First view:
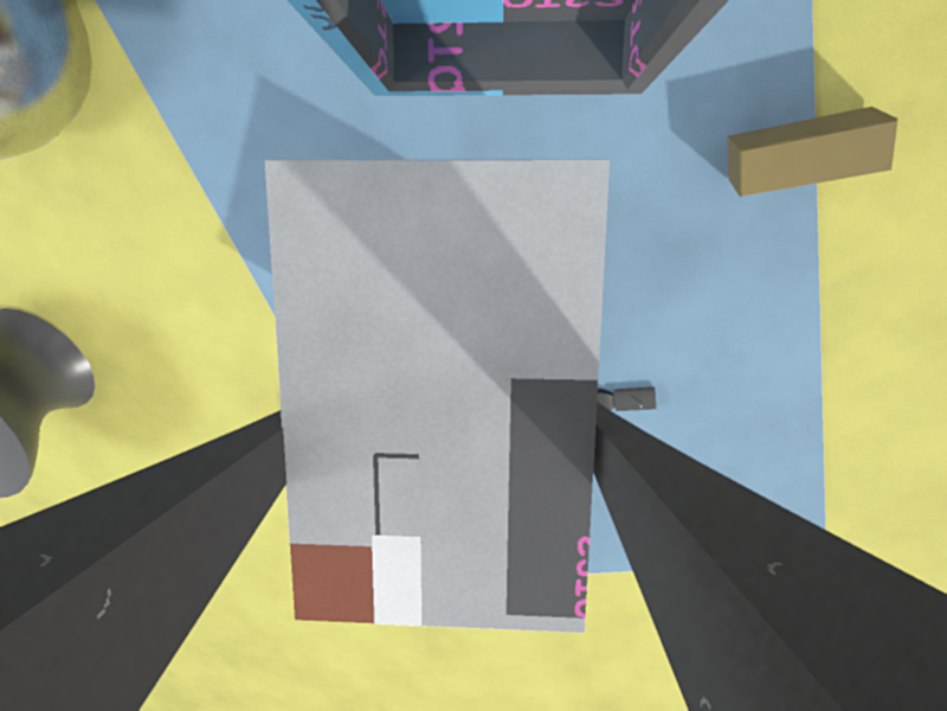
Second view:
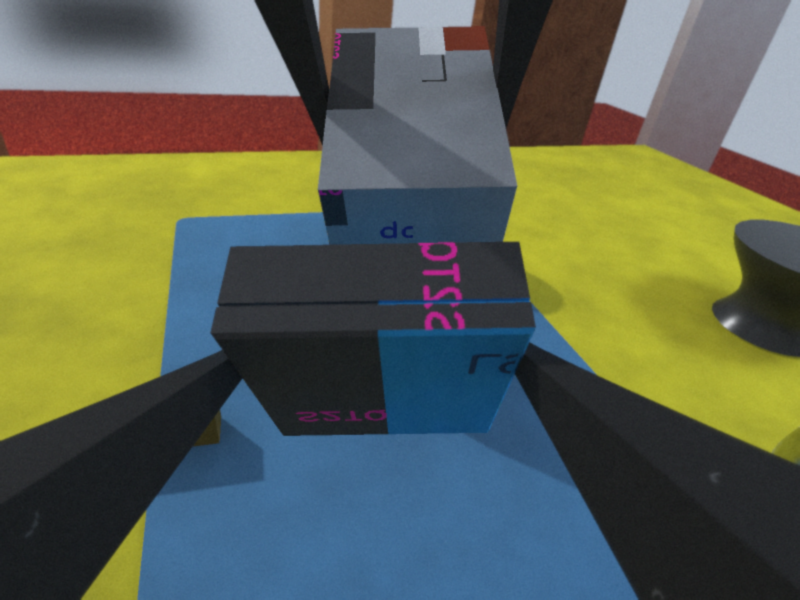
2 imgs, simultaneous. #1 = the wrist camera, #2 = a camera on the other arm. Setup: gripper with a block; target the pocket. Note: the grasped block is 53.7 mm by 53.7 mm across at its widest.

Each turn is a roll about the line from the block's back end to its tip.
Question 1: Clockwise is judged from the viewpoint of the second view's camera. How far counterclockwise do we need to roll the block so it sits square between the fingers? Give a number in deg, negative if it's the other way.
3

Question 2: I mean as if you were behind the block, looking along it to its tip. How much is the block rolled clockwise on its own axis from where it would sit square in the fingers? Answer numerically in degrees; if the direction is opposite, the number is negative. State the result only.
-3

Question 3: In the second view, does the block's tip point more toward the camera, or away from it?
Toward
